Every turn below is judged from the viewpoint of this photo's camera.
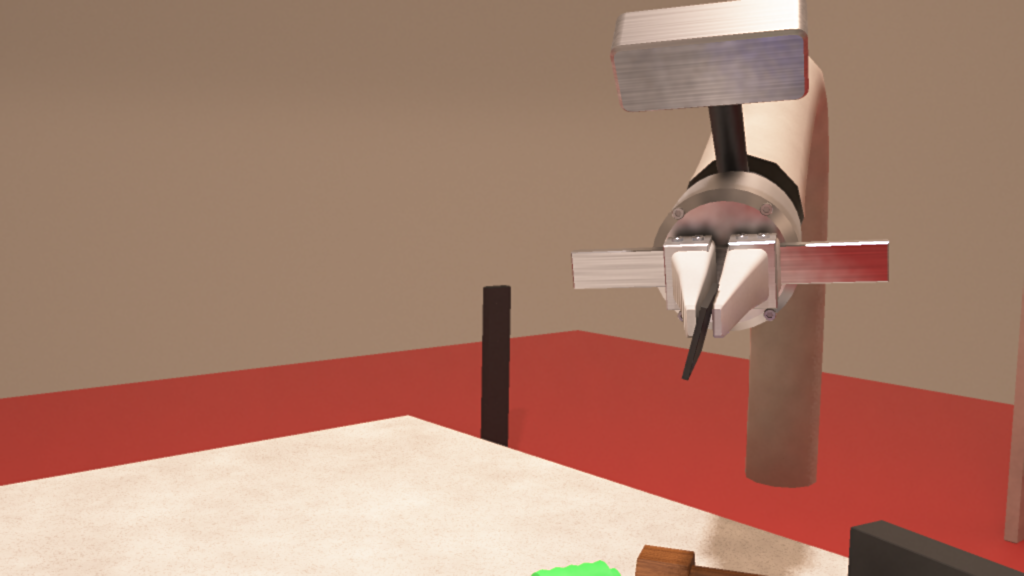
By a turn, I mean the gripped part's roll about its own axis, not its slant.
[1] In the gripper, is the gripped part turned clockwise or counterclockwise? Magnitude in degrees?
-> 17 deg clockwise
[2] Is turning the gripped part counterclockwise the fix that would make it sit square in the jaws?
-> yes
